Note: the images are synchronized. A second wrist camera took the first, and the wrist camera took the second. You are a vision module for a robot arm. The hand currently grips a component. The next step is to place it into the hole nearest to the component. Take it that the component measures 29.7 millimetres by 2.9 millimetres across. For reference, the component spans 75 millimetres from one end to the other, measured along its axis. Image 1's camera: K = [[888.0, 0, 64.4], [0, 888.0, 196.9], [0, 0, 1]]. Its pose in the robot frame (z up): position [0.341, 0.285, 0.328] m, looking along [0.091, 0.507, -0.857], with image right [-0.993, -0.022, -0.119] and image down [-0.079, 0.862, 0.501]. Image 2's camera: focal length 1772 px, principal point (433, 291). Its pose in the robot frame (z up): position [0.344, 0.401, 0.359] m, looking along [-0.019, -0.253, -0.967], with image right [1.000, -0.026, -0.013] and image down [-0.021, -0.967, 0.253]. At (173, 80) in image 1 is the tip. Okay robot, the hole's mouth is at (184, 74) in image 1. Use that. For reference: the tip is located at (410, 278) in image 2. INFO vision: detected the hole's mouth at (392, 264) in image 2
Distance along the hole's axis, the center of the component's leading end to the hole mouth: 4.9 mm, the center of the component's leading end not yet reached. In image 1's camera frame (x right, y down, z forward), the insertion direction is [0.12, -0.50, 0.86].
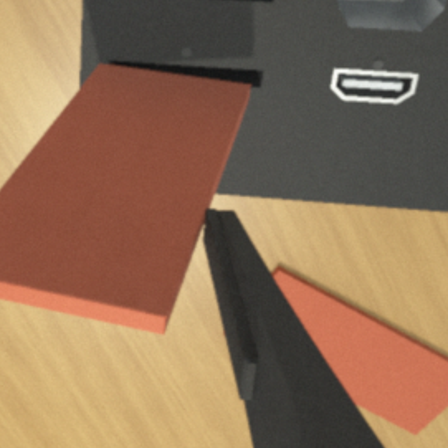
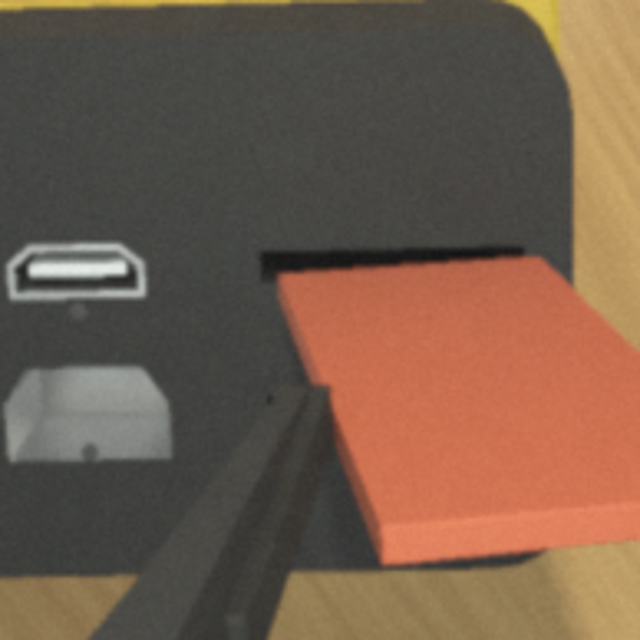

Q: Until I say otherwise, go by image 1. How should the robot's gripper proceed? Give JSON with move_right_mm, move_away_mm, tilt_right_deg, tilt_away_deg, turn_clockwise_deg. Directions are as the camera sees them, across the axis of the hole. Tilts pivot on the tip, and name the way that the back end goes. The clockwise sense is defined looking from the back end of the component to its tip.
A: {"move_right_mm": 2.2, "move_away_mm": 0.6, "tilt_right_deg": 11, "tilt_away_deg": 1, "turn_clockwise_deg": 0}
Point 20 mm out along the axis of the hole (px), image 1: (184, 116)
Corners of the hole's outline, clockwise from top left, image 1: (108, 60), (263, 70), (261, 87), (107, 77)
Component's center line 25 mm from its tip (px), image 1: (142, 134)
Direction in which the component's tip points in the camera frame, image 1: [0.31, -0.47, 0.83]
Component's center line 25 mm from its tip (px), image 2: (453, 338)
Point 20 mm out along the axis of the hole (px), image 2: (385, 310)
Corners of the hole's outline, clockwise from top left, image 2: (259, 251), (525, 245), (525, 277), (260, 282)
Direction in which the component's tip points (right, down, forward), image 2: [-0.18, -0.25, 0.95]
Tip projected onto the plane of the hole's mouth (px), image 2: (411, 267)
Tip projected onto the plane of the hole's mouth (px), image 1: (173, 71)
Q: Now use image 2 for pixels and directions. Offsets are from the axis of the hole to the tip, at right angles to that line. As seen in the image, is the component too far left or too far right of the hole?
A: Too far right
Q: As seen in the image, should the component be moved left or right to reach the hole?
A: Left
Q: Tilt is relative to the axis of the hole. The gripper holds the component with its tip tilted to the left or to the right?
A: The tip is tilted to the left.
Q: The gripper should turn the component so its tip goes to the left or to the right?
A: So the tip goes to the right.
